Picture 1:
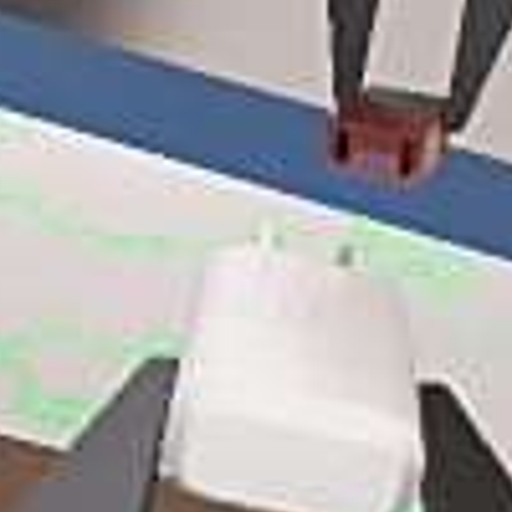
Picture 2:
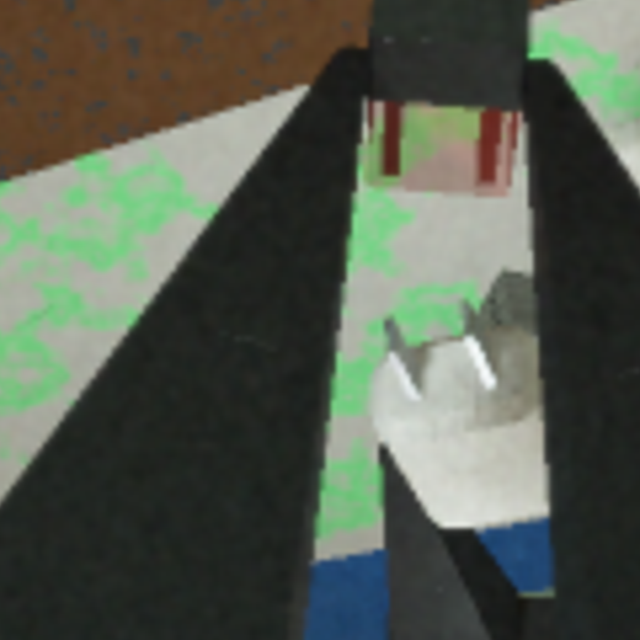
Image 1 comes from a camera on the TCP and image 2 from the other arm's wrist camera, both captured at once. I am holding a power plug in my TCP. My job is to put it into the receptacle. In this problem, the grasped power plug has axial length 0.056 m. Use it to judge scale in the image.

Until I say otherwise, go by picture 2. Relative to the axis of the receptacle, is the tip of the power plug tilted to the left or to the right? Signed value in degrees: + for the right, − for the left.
-17
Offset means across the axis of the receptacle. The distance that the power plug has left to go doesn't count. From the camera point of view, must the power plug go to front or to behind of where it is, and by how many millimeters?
To front, 3 mm
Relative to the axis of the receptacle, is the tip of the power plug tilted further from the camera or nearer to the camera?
Nearer
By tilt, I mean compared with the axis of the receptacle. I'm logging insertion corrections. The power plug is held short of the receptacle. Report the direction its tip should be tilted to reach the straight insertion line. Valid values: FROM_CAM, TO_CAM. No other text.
FROM_CAM
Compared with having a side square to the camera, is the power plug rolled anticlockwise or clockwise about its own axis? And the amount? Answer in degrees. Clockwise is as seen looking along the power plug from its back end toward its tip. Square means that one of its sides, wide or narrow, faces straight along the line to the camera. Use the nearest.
Anticlockwise, 19 degrees
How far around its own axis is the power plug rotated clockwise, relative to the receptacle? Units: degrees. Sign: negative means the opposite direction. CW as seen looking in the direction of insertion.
8
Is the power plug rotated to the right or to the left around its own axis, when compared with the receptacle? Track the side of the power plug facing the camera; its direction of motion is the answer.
Right
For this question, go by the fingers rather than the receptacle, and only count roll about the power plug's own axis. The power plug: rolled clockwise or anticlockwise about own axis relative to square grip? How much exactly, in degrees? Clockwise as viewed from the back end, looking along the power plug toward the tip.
Clockwise, 8 degrees
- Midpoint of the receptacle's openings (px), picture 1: (373, 153)
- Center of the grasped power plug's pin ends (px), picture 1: (301, 252)
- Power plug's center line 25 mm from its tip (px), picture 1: (297, 331)
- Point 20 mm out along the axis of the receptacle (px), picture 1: (345, 185)
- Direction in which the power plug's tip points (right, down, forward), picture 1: [0.10, -0.36, 0.93]
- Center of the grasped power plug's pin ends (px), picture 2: (428, 327)
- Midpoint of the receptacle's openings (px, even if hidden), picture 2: (438, 158)
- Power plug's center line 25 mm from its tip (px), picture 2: (464, 400)
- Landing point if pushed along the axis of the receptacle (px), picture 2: (442, 142)
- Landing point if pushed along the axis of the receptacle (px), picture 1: (374, 166)
